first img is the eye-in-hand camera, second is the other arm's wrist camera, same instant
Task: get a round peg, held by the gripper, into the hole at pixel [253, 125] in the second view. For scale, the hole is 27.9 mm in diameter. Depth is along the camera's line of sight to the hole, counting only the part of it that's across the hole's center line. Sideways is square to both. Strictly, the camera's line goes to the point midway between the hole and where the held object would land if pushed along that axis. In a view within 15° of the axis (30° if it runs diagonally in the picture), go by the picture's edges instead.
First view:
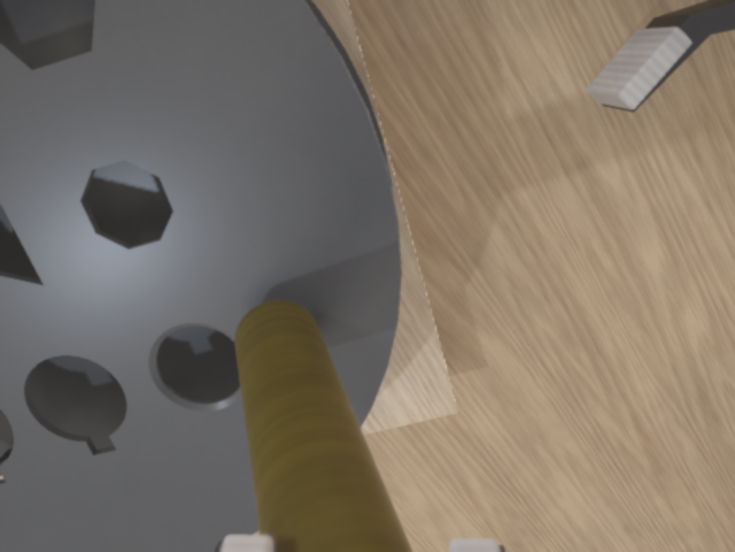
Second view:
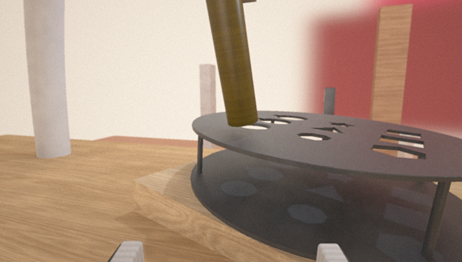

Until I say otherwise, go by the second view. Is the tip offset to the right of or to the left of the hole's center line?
Left
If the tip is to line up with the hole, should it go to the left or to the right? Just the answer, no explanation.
Right
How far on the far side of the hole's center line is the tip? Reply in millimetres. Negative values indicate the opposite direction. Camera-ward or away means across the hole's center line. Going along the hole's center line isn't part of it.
-28
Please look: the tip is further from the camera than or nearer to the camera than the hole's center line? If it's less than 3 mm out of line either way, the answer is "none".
Nearer
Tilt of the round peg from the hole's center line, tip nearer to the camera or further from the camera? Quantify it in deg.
10 deg further
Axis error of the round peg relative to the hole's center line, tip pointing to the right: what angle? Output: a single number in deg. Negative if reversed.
+12
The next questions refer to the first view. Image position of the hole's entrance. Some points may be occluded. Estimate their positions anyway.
x=199, y=368
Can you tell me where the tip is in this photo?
x=277, y=337
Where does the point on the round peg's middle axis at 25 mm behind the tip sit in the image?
x=289, y=384
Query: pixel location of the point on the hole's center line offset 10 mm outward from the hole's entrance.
x=190, y=386
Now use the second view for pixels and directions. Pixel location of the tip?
x=242, y=121
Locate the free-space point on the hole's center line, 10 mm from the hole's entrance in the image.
x=254, y=114
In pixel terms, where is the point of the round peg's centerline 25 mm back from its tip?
x=237, y=89
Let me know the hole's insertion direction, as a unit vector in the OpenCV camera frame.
[-0.06, 0.98, 0.20]
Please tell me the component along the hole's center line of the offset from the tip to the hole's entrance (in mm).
8
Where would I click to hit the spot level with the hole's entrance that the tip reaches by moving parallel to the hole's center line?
x=242, y=131
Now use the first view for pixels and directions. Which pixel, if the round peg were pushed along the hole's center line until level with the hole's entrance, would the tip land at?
x=280, y=325
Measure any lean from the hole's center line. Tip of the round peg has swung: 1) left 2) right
1
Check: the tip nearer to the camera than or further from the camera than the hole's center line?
Nearer
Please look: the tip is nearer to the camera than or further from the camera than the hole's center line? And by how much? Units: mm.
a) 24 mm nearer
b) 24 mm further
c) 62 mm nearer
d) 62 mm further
a
